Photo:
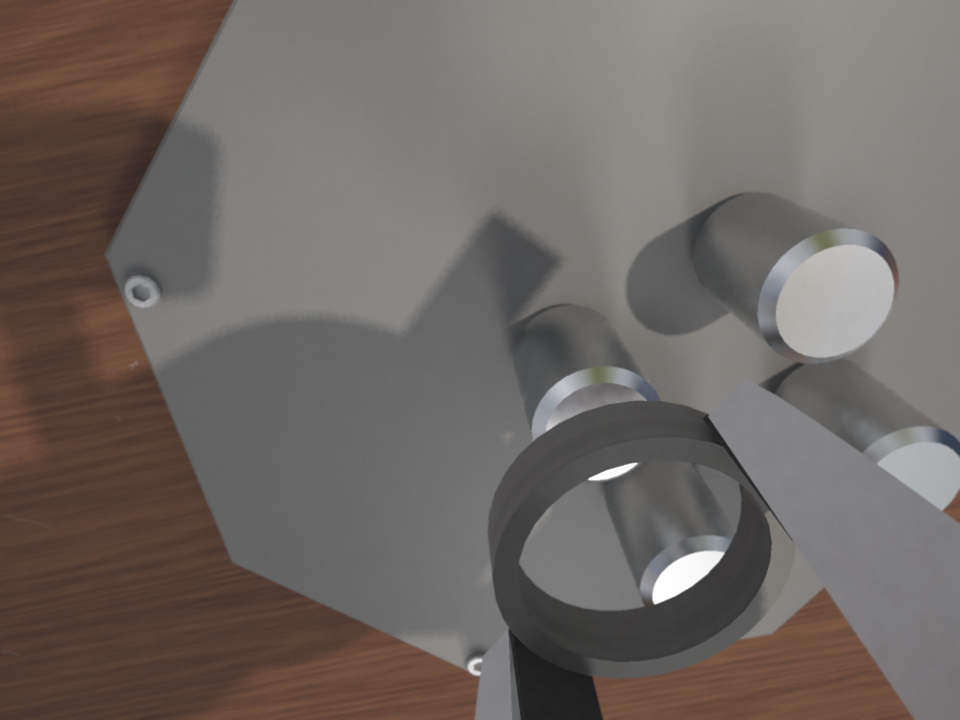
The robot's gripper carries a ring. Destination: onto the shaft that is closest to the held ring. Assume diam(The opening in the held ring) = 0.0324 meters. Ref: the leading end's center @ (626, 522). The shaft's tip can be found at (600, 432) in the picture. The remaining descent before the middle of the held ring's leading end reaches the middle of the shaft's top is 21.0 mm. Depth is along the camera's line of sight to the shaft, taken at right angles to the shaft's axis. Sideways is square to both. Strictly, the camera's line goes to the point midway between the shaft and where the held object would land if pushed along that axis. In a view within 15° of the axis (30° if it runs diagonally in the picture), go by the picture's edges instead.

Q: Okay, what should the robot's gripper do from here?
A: It's lined up and straight, so slide it straight on.
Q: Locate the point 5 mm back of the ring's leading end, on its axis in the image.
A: (635, 546)
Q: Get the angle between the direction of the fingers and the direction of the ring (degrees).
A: 0.0
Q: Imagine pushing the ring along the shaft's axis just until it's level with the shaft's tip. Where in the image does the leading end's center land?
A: (593, 443)
